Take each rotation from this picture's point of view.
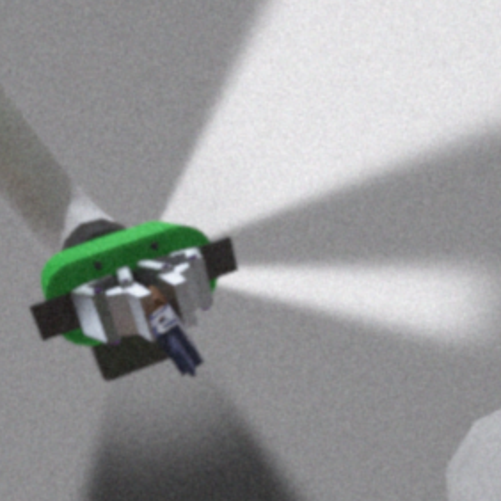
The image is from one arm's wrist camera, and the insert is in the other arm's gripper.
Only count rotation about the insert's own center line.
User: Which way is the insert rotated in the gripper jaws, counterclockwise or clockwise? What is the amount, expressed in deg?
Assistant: Counterclockwise, 17.0°

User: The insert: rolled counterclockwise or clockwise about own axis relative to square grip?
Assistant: Counterclockwise
